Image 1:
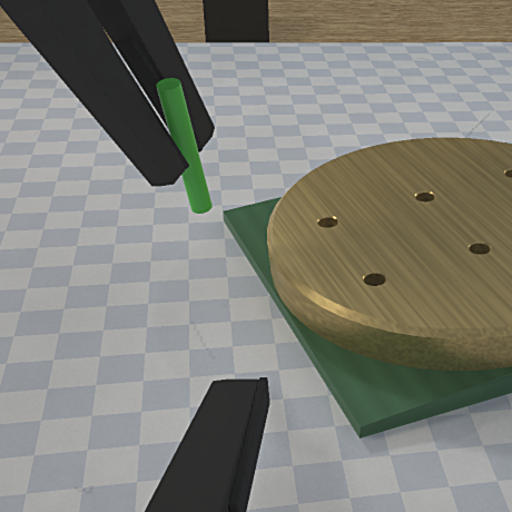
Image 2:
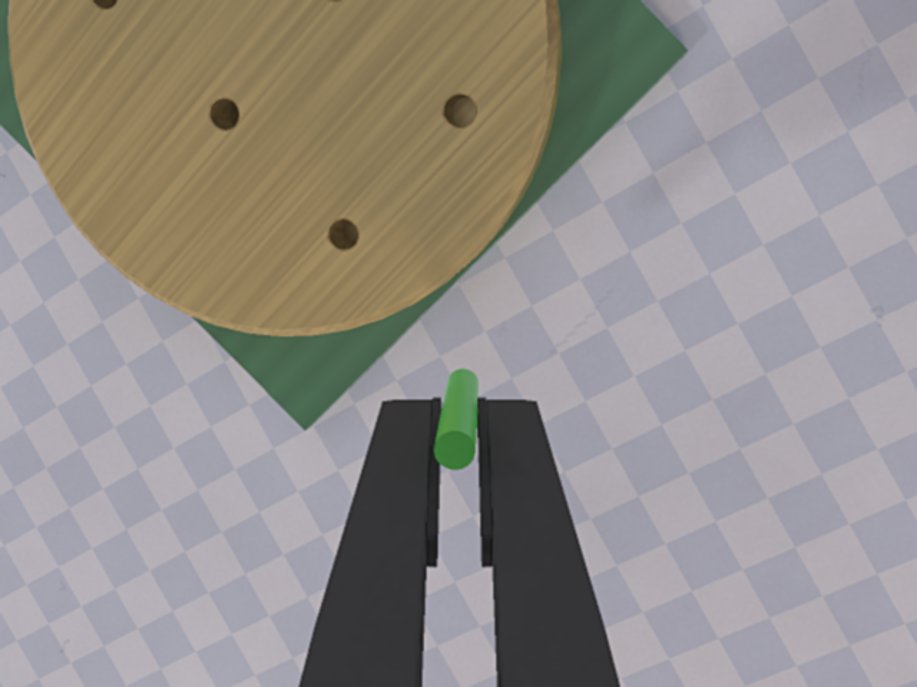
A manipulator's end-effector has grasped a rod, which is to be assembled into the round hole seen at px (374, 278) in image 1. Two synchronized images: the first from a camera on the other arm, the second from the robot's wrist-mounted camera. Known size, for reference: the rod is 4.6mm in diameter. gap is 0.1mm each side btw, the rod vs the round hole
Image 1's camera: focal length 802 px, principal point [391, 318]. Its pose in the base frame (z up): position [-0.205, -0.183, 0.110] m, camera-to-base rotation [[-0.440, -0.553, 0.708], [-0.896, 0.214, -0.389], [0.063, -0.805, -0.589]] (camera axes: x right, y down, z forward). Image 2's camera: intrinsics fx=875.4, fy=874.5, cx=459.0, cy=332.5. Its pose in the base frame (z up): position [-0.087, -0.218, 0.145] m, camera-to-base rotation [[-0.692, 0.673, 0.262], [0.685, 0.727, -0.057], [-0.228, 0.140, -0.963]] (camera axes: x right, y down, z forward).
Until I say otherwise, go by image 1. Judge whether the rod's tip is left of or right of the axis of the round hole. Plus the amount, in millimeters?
Left, 35 mm
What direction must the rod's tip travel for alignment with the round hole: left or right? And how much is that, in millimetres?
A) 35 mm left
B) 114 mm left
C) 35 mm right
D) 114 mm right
C
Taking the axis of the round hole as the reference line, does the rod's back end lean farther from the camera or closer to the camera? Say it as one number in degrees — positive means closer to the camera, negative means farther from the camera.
7
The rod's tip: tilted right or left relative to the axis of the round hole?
Right
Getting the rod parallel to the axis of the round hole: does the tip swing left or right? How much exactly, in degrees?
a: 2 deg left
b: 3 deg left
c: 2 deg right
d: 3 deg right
b
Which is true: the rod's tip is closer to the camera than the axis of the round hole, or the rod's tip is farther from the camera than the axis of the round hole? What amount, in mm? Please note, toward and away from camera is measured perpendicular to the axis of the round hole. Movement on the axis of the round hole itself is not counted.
Farther, 16 mm
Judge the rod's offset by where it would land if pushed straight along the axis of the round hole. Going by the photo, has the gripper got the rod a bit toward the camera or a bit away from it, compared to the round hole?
A bit away from the camera, 16 mm.
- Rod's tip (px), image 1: [201, 207]
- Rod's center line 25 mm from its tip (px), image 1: [174, 105]
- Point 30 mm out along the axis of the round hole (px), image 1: [370, 152]
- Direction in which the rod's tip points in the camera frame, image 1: [0.05, 0.69, 0.72]
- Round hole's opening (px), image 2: [459, 110]
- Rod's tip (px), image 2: [463, 384]
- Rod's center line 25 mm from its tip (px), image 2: [456, 437]
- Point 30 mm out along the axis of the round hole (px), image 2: [415, 99]
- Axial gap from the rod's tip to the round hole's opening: 12 mm
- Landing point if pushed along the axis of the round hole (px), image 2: [475, 364]
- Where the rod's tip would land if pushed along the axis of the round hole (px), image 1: [210, 253]
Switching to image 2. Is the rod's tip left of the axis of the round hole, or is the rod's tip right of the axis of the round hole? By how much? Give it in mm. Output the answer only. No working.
Right, 3 mm
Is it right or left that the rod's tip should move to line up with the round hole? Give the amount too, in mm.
Left, 3 mm
